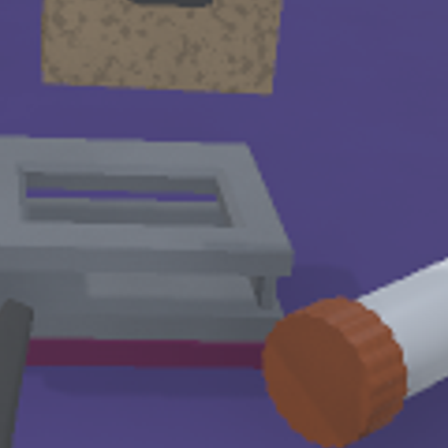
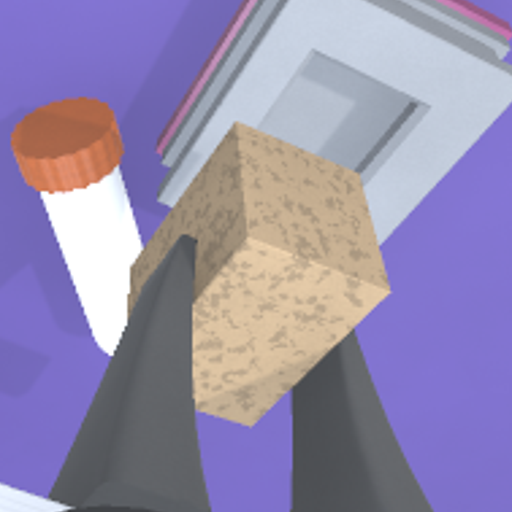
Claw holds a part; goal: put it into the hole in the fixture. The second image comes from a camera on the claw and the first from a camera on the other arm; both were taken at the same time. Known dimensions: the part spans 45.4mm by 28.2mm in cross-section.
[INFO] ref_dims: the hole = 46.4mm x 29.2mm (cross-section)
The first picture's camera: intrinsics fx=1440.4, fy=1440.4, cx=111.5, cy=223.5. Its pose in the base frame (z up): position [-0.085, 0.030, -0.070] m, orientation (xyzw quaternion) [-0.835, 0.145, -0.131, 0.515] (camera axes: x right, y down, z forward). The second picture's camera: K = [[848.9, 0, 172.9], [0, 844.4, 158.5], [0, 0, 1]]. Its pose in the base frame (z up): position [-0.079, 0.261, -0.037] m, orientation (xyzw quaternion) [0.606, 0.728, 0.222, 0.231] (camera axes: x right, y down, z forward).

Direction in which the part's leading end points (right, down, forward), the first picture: [-0.07, 0.93, 0.36]
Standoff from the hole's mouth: 38 mm
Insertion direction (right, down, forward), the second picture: [0.07, -0.60, 0.79]

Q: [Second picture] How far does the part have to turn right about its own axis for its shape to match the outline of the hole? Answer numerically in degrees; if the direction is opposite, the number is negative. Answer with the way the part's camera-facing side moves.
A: -2
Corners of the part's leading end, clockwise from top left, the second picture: [235, 119], [359, 172], [240, 306], [129, 267]
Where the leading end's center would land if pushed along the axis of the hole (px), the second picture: [239, 119]
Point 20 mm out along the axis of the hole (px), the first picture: [134, 112]
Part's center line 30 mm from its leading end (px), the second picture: [249, 337]
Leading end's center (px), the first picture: [151, 70]
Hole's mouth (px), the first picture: [127, 193]
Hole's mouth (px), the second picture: [314, 153]

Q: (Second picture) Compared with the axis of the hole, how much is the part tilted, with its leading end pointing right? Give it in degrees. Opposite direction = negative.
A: -4

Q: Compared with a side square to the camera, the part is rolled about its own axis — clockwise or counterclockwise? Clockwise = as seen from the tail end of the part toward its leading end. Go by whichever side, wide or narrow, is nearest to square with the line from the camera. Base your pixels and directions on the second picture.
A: Clockwise
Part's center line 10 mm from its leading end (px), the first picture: [155, 23]
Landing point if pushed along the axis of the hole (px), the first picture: [137, 234]
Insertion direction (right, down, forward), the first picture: [-0.07, 0.90, 0.44]

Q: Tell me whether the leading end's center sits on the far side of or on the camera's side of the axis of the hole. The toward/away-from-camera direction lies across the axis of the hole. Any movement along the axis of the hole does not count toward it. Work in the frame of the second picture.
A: Camera's side
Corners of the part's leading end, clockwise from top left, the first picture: [40, 47], [249, 58], [271, 95], [42, 84]
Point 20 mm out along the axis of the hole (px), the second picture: [320, 205]
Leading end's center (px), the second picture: [238, 222]
